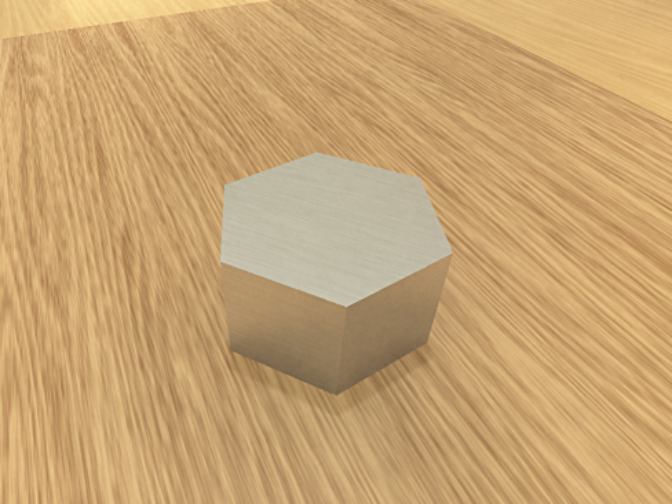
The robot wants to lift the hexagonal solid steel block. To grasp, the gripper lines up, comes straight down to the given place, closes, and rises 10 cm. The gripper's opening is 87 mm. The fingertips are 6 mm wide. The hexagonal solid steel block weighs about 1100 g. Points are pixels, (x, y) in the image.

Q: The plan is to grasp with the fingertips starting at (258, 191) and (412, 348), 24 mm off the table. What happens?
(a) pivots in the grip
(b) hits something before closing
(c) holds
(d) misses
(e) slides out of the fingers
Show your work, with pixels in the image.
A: Way in: clear.
The fingers overlap it by 16 mm from their tips.
Width at the pads: 65 mm
Once gripped, the pads press on it head-on.
Weight: about 1100 g
Center of mass: (325, 263), 2 mm horizontally from the middle of where it's gripped
The pads can hold that.
Answer: c
